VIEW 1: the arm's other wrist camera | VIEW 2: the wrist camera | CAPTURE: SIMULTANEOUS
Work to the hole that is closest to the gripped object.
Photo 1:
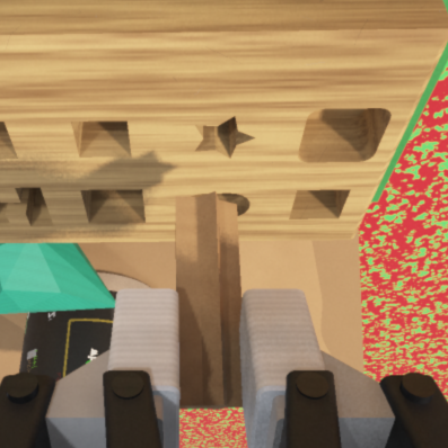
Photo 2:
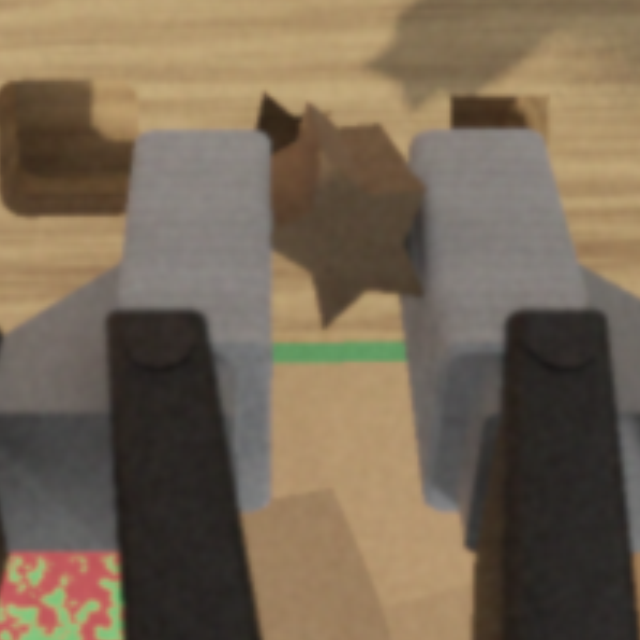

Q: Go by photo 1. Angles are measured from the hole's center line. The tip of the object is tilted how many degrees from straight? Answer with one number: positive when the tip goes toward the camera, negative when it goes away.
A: +11°

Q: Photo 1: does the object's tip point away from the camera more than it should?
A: no

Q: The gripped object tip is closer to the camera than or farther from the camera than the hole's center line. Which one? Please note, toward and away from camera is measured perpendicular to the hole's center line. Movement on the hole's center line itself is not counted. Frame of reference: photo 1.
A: Farther

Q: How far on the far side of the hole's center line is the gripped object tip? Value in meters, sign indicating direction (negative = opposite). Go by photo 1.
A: 0.003

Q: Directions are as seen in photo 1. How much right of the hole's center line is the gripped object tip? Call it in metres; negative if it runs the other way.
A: -0.005

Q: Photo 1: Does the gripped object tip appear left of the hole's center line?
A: Yes

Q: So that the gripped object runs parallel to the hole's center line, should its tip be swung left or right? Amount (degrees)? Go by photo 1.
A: Left, 1°

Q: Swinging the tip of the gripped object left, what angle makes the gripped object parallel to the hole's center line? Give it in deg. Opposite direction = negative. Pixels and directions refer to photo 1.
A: 1
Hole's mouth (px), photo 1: (222, 138)
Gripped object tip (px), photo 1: (202, 204)
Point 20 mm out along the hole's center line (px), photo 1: (227, 217)
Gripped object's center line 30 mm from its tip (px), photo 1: (207, 354)
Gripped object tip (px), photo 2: (326, 161)
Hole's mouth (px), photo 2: (283, 145)
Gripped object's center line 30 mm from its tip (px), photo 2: (344, 218)
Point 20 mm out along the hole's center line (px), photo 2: (286, 211)
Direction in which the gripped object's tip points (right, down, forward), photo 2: [0.01, -0.03, 1.00]
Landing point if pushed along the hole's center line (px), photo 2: (320, 118)
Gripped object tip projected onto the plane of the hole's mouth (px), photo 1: (200, 148)

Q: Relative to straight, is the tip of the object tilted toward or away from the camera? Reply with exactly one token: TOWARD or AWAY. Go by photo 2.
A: AWAY

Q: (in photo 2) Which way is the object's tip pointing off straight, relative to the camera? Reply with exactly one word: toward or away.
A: away
